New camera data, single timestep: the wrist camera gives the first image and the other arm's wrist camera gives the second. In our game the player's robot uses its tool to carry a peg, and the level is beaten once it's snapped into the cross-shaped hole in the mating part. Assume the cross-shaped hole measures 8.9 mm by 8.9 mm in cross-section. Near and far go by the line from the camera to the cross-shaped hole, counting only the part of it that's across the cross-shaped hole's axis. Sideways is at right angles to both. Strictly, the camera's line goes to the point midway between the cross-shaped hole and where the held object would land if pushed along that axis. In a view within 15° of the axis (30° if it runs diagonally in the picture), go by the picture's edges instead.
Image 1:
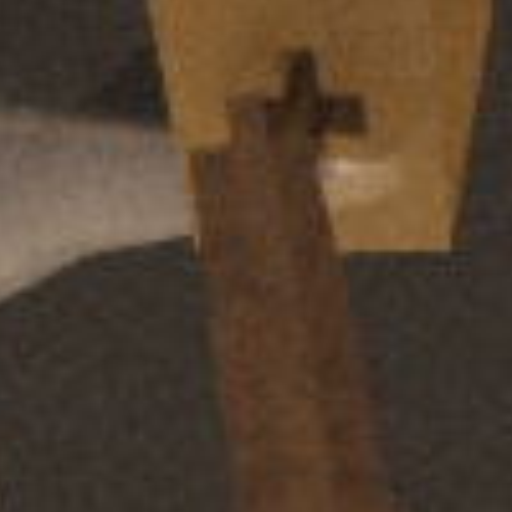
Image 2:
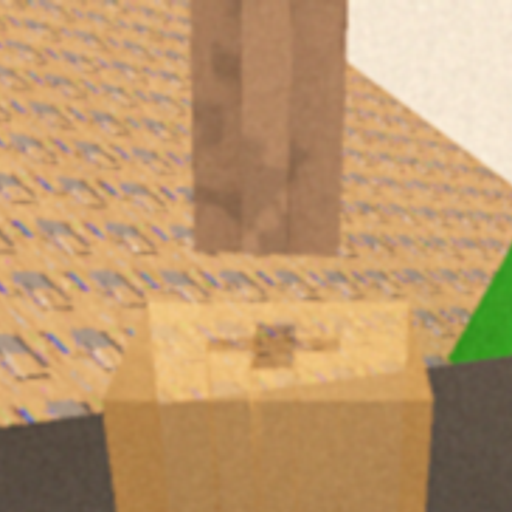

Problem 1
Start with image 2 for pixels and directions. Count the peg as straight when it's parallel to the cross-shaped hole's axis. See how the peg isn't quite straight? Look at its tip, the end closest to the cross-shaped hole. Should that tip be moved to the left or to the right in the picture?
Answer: Right
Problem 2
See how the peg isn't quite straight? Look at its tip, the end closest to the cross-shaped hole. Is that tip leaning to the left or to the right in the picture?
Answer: Left
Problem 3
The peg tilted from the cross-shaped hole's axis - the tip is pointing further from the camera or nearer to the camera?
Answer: nearer
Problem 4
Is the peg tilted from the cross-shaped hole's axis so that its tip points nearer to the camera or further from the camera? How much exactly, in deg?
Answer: nearer, 13°
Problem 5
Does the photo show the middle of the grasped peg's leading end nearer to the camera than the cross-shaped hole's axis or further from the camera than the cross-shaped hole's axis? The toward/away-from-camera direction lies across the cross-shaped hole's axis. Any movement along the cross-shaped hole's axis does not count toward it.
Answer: nearer
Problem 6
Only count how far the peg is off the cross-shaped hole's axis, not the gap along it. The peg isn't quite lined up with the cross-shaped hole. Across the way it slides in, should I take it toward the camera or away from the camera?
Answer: away
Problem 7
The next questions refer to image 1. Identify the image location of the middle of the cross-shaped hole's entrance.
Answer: (304, 116)
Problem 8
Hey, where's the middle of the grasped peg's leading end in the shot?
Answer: (252, 159)
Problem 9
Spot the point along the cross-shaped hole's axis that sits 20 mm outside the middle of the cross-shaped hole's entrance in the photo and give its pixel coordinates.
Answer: (262, 261)
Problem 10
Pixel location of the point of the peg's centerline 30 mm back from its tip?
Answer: (295, 408)
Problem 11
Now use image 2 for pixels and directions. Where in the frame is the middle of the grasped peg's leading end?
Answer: (267, 254)
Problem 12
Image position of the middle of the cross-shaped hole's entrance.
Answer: (273, 345)
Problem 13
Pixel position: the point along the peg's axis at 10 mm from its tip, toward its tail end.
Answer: (269, 61)
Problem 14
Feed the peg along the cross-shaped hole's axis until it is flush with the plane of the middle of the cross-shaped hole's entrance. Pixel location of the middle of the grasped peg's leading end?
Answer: (270, 359)
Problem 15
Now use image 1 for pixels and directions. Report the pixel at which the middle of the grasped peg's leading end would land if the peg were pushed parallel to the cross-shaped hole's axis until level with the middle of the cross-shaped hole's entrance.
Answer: (266, 116)
